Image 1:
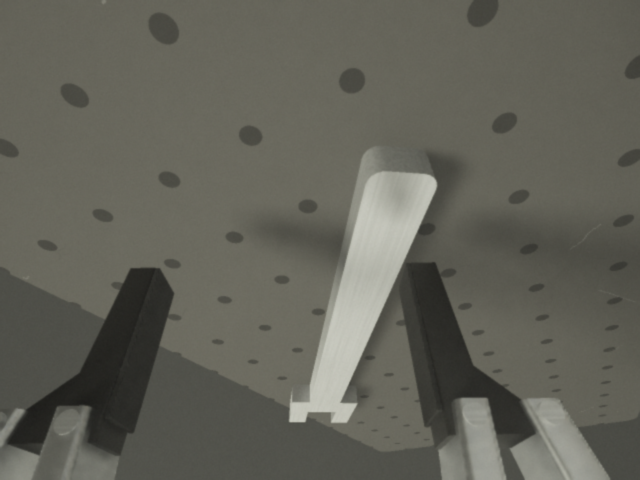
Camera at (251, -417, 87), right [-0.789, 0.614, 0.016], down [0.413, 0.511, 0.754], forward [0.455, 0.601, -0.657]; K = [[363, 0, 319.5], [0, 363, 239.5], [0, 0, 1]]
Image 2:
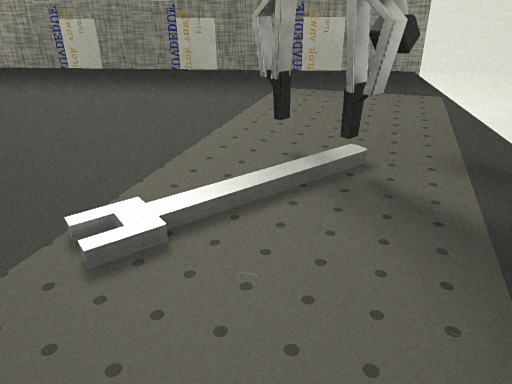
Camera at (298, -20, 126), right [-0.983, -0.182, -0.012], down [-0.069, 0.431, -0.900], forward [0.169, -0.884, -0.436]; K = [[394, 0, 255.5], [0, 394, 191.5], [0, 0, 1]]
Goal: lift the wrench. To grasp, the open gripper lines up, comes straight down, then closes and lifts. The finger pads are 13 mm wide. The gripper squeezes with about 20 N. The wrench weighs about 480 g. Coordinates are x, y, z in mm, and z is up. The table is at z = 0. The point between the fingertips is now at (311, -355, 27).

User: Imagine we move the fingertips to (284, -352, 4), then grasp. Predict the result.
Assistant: It swings in the fingers, since they grip too far from its center of mass.

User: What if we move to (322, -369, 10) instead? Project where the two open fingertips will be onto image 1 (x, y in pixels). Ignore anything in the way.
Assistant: (119, 226) and (336, 222)
